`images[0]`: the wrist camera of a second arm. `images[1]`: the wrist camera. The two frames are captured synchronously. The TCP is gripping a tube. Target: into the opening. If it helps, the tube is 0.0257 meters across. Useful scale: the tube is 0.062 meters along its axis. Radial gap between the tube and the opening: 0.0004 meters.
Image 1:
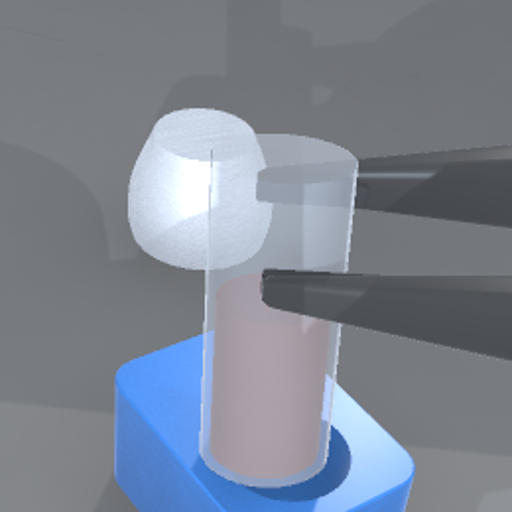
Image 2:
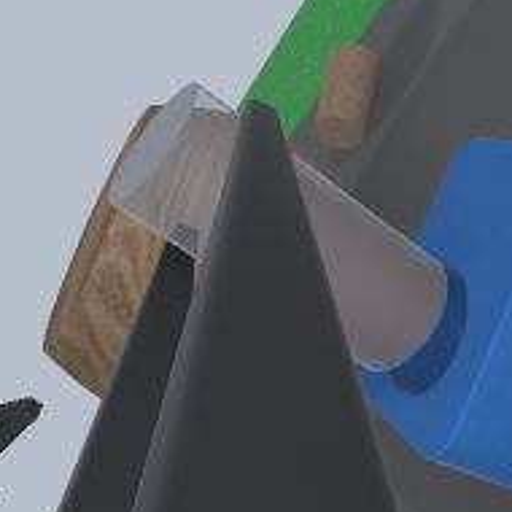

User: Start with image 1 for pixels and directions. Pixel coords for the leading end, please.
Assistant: (263, 454)

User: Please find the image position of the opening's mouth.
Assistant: (287, 453)

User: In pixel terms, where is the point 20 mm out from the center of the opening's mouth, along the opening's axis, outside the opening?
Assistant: (298, 381)

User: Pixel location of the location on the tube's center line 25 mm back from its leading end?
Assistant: (271, 344)

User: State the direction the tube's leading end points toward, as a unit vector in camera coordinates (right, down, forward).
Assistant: [-0.07, 0.86, 0.51]

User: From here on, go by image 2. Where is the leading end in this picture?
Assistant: (403, 315)

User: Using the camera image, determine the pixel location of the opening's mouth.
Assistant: (426, 329)

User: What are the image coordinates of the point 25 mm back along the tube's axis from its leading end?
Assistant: (310, 251)

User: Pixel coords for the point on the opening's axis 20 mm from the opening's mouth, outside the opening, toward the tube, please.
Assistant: (337, 293)

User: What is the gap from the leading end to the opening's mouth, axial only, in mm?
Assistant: 3

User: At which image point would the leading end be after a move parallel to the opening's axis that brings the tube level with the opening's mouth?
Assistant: (414, 319)

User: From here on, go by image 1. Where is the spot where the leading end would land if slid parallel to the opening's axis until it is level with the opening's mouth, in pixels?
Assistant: (262, 462)

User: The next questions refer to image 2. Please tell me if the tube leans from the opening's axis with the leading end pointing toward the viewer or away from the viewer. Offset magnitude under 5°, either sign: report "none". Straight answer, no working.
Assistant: away

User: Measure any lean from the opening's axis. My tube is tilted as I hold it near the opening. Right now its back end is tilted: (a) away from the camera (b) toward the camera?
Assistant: b

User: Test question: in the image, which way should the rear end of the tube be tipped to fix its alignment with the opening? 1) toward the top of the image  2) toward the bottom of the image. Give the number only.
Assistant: 2

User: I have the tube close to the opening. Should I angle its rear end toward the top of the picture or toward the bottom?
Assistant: Bottom

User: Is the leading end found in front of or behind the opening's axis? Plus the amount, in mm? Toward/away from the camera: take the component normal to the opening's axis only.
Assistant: 6 mm behind

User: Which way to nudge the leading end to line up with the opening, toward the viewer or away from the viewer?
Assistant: toward

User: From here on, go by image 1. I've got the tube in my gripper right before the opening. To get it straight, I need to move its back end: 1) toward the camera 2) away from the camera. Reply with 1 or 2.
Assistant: 1

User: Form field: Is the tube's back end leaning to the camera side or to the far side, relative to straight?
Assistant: The back end leans 12° to the far side.
